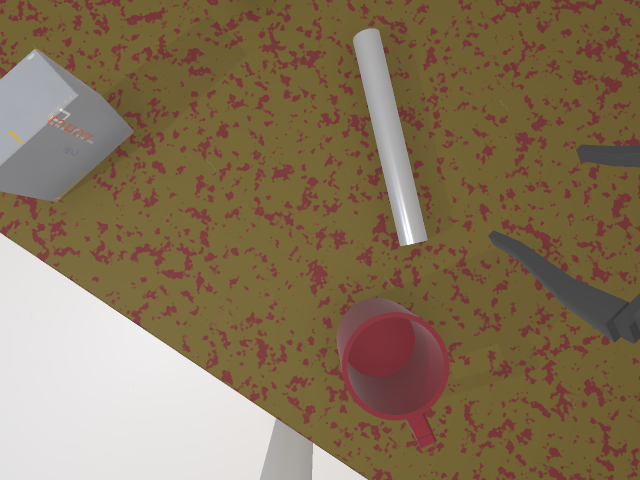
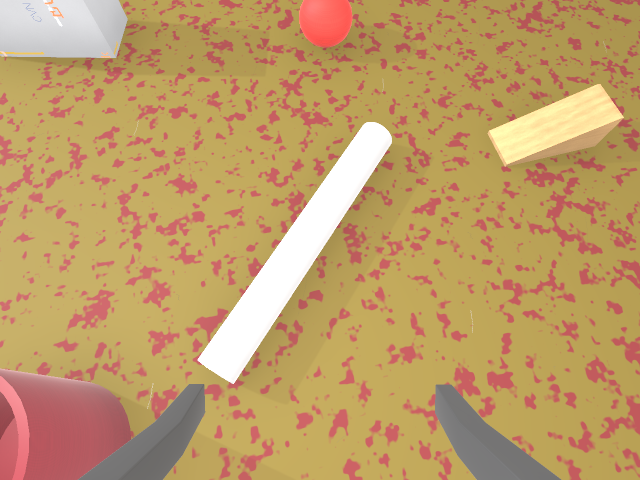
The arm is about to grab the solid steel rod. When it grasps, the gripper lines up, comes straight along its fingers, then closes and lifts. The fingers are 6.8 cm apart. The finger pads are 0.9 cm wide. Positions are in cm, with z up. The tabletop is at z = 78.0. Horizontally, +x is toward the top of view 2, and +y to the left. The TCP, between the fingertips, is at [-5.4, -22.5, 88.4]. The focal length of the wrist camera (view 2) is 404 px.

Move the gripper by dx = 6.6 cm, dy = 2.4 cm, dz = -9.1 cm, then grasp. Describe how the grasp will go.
It slips out of the fingers as they lift.
